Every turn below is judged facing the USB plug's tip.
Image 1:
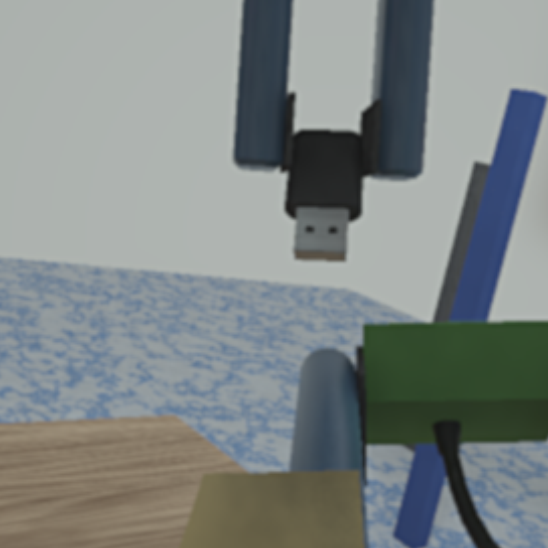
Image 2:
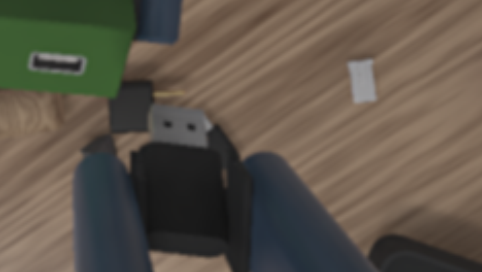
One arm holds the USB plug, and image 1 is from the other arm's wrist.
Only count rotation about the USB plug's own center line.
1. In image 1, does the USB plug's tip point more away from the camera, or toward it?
toward
